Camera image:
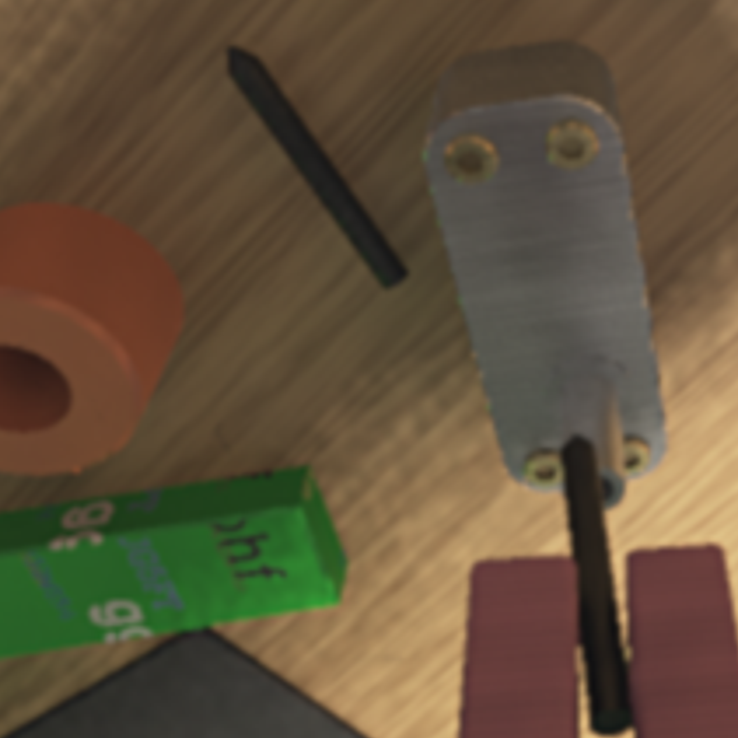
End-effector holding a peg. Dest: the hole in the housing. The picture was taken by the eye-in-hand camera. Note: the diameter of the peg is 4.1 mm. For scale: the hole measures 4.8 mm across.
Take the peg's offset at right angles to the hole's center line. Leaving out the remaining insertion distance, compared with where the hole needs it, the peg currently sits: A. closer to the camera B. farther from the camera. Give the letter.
A
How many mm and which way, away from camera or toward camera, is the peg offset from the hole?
8.4 mm toward the camera.
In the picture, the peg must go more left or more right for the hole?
More right
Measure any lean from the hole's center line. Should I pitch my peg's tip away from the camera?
Yes.
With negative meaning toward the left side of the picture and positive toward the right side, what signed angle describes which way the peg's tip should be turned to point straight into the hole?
+4°
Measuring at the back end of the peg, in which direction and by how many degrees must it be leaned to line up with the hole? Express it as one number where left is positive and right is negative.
+4°
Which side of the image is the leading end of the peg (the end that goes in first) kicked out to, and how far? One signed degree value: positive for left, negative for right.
4°
